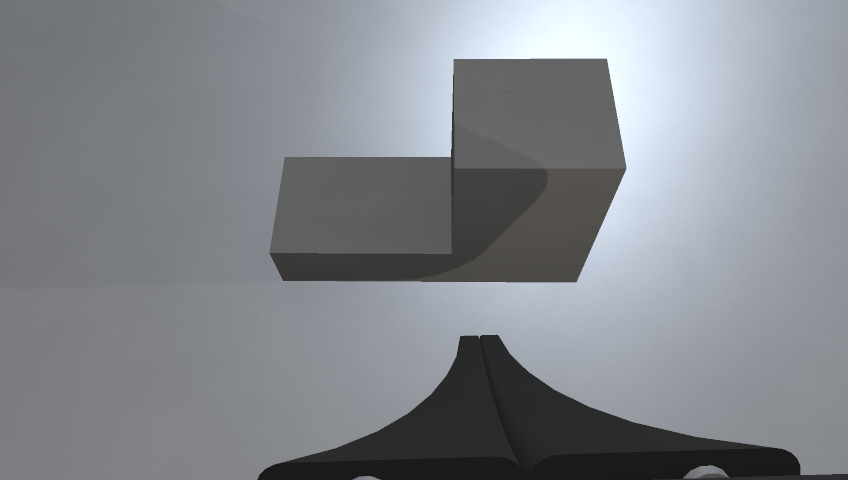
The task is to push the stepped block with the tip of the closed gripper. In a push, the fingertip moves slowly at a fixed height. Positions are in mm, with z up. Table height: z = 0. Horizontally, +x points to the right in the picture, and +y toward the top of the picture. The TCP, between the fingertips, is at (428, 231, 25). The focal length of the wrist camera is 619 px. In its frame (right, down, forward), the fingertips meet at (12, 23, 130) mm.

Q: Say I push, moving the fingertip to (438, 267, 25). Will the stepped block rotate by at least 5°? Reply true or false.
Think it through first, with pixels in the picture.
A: The push goes from (479, 352) to (514, 208).
In the picture, it goes mostly up.
The center of mass is at (472, 193). Projected to the push's height, it's at (473, 182).
The push's line passes right of the center of mass.
Pushing up, right of the center of mass, turns it counterclockwise.
Answer: true
